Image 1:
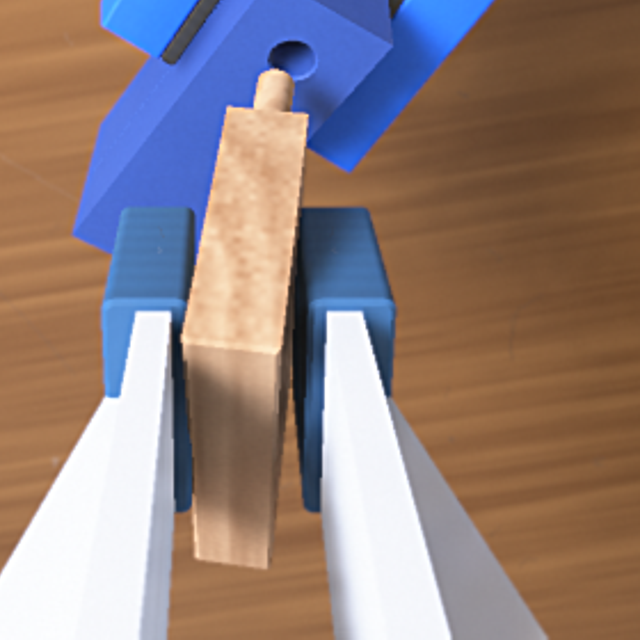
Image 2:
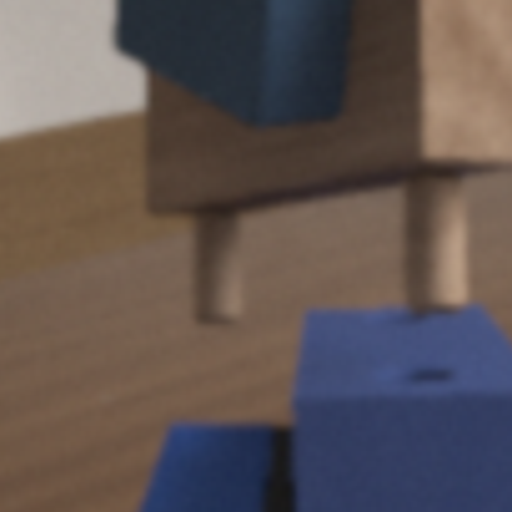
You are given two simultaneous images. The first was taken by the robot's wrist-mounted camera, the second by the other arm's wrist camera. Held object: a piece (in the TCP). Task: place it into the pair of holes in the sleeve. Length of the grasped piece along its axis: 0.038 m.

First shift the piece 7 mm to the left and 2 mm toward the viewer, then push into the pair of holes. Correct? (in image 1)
Not yet. Tilt the piece's back end 4° to the right and 7° toward the viewer, pivoting on its leading end. Turn it 32° clockwise, as seen from its back end. Then make that move, and guide it straight in.
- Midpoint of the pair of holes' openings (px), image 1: x=219, y=148
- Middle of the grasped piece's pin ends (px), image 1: x=273, y=176
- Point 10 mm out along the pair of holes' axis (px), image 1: x=213, y=203
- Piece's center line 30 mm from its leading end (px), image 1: x=242, y=392
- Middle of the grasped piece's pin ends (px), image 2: x=315, y=320
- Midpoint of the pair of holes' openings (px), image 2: x=404, y=342
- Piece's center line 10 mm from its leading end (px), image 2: x=312, y=191
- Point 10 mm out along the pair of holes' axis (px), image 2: x=401, y=216
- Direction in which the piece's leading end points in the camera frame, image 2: [0.02, 1.00, 0.03]
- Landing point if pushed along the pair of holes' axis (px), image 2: x=316, y=348
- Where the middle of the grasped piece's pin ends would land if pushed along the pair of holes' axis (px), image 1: x=274, y=164
